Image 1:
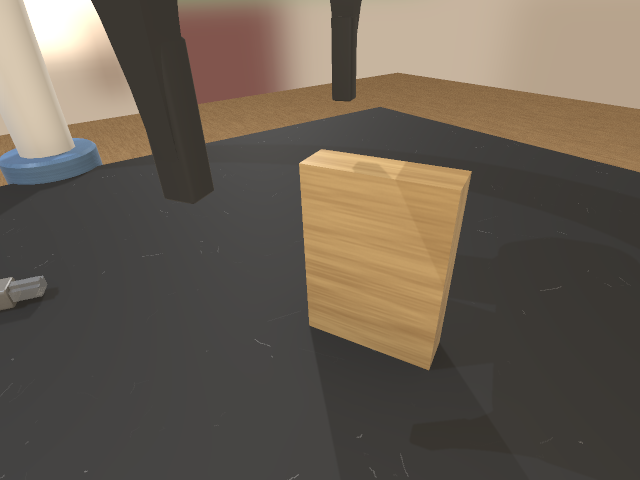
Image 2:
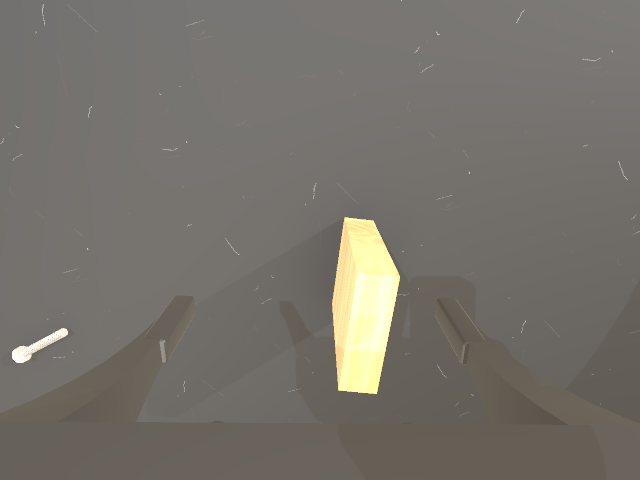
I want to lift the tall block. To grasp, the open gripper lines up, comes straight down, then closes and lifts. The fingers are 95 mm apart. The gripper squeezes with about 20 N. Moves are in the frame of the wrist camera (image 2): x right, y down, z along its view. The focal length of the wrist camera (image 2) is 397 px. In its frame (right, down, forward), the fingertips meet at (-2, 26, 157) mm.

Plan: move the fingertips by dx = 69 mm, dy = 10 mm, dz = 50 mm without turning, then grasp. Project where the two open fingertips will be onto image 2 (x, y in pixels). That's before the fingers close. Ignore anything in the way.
(357, 308) and (539, 310)

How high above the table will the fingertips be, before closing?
63 mm

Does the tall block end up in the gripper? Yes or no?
No

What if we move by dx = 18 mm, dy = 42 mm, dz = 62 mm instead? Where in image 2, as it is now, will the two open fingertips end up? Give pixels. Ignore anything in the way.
(264, 363) and (435, 364)

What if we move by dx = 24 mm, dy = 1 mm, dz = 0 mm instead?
(255, 308) and (495, 310)

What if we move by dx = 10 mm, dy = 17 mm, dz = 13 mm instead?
(227, 339) and (450, 341)

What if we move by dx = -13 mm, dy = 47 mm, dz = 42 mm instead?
(195, 384) and (385, 385)
